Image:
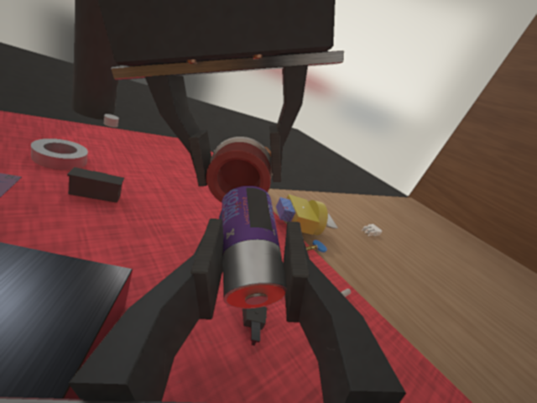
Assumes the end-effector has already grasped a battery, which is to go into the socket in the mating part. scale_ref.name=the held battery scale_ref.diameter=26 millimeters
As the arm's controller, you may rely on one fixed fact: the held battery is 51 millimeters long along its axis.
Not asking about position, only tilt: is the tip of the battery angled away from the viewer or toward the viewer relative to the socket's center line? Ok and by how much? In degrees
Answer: toward, 16°

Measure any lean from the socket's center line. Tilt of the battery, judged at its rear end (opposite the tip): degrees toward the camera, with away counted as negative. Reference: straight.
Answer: -16°

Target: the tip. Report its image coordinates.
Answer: [246, 203]

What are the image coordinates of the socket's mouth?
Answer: [238, 181]

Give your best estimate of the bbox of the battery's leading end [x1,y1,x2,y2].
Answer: [221, 185, 271, 218]

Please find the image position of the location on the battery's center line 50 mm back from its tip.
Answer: [256, 297]

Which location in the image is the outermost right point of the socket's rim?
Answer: [259, 185]

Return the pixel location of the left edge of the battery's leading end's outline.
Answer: [221, 201]

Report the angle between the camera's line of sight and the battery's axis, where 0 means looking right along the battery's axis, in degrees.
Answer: 49°

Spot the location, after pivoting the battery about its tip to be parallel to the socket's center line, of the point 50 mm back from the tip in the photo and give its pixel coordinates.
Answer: [235, 274]
